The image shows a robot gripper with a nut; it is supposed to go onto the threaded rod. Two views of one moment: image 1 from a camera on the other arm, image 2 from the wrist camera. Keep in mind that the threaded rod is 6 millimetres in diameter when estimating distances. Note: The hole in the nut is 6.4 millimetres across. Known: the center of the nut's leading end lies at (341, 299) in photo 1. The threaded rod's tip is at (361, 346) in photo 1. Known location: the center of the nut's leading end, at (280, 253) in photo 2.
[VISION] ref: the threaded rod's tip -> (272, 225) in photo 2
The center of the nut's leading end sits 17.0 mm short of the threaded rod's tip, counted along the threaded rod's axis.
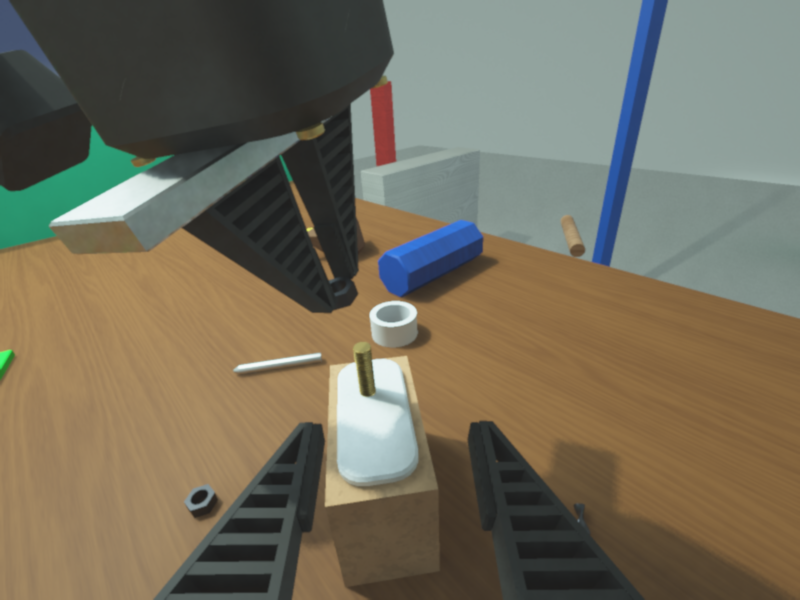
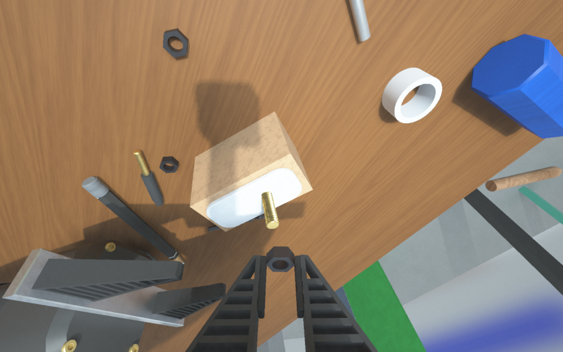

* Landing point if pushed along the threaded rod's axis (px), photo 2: (273, 218)
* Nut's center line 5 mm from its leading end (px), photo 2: (280, 264)
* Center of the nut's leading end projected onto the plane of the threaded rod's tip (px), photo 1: (348, 344)

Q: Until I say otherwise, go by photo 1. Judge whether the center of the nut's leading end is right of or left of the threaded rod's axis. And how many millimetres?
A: 4 mm left
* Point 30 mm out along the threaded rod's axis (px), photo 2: (286, 291)
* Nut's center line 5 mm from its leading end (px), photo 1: (336, 286)

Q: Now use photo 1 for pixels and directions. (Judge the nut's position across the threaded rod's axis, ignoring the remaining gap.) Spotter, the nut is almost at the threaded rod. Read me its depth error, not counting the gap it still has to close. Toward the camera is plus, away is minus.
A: -3 mm

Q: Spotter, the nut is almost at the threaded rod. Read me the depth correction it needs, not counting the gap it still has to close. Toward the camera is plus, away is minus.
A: +3 mm

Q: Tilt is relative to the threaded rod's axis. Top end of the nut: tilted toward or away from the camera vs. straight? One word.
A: toward

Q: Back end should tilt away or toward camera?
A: away

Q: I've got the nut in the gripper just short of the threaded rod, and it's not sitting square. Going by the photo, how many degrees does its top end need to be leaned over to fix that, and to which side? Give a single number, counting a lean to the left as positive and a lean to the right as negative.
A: -11°
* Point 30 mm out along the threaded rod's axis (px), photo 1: (351, 263)
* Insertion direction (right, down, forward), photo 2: [-0.20, -0.69, 0.70]
